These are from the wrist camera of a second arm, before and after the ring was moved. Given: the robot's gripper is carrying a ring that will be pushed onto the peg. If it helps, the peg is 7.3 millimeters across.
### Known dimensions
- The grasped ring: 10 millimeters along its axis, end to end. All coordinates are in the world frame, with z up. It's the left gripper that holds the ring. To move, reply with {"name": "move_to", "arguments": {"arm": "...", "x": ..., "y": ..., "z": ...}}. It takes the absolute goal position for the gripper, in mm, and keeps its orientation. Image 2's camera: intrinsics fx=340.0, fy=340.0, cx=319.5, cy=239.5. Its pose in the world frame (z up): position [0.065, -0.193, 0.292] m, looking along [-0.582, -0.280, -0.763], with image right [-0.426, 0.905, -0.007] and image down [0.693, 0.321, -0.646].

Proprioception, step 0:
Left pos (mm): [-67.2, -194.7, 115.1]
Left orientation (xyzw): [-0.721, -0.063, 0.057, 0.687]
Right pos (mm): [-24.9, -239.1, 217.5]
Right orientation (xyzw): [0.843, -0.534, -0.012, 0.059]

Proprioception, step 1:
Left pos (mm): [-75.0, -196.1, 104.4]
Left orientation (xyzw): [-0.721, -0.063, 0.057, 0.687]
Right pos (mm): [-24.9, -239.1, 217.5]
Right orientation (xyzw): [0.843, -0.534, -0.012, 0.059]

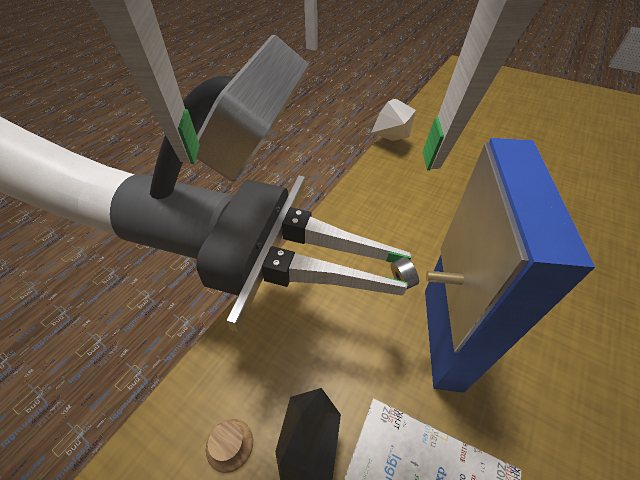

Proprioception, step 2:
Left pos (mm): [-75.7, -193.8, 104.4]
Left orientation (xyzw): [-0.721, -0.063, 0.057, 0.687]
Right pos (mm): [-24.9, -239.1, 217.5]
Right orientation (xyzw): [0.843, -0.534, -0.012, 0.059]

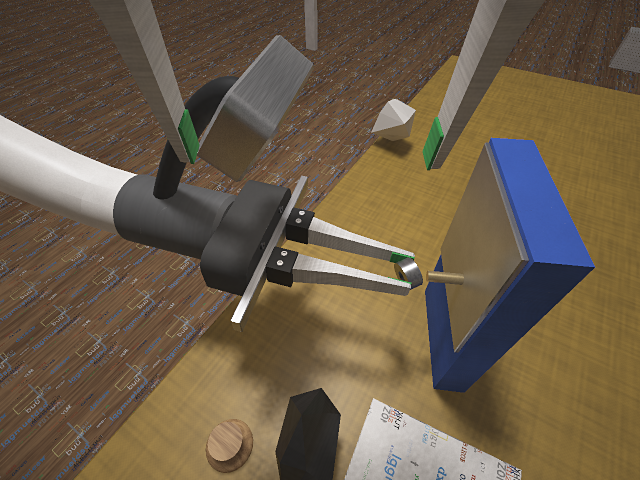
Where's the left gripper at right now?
[-75.7, -193.8, 104.4]

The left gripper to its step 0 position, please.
{"name": "move_to", "arguments": {"arm": "left", "x": -67.2, "y": -194.7, "z": 115.1}}

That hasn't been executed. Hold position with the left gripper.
{"name": "move_to", "arguments": {"arm": "left", "x": -75.7, "y": -193.8, "z": 104.4}}

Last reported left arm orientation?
[-0.721, -0.063, 0.057, 0.687]
